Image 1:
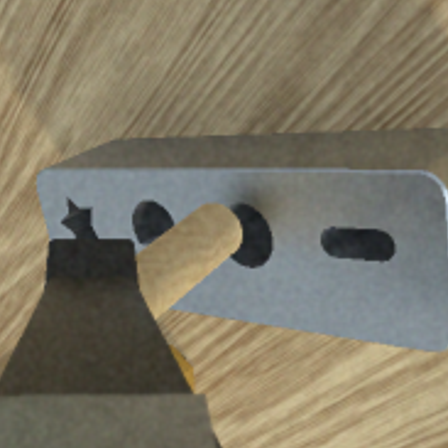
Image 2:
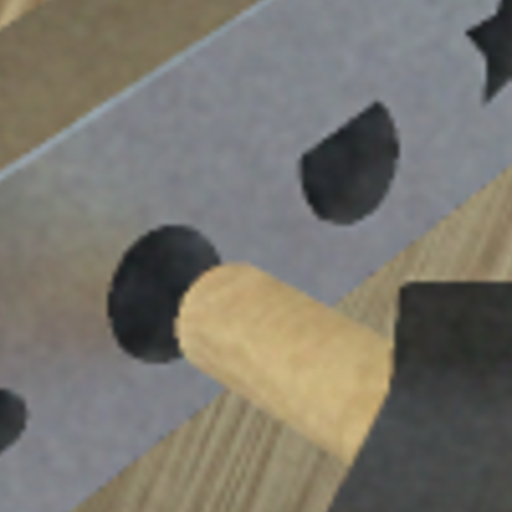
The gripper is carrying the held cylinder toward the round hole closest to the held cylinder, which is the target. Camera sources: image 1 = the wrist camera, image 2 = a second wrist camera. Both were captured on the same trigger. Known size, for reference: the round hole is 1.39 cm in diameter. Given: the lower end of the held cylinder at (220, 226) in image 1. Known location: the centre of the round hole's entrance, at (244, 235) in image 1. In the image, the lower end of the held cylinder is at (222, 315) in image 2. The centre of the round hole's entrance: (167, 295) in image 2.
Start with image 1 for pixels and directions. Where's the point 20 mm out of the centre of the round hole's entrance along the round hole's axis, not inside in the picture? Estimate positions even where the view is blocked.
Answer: (180, 273)
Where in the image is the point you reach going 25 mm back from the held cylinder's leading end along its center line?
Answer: (152, 281)
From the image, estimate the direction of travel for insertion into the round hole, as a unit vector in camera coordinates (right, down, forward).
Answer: [0.70, -0.43, 0.57]
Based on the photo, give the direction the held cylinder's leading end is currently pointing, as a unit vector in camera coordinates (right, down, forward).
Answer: [0.59, -0.49, 0.64]
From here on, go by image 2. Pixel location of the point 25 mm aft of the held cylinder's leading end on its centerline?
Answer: (363, 398)
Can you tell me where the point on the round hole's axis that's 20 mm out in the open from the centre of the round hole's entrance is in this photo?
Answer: (302, 350)
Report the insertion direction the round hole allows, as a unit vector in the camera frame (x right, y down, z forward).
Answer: [-0.72, -0.32, 0.61]
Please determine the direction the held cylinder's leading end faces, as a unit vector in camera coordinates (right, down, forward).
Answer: [-0.61, -0.37, 0.70]
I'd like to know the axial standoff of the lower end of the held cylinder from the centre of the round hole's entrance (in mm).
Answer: 3.7 mm
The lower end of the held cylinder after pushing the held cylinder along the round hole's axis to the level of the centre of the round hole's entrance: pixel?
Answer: (199, 305)
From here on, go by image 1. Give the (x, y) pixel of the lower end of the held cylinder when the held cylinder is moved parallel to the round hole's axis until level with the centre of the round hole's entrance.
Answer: (231, 220)
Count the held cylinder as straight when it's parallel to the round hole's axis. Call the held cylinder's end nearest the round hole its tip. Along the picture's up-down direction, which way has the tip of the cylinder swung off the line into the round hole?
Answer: Upward
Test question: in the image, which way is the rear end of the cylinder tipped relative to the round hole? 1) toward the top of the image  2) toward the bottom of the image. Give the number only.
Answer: 2
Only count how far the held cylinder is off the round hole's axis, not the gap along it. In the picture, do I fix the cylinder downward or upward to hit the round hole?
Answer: Fix it downward in the picture.
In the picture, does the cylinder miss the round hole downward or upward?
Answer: It misses upward in the picture.
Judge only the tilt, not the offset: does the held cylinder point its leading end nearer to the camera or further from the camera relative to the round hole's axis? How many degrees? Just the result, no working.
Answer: further, 6.3°
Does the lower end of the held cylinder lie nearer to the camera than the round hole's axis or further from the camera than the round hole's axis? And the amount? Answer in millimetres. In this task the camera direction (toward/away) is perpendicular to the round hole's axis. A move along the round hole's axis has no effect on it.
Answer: further, 1.1 mm
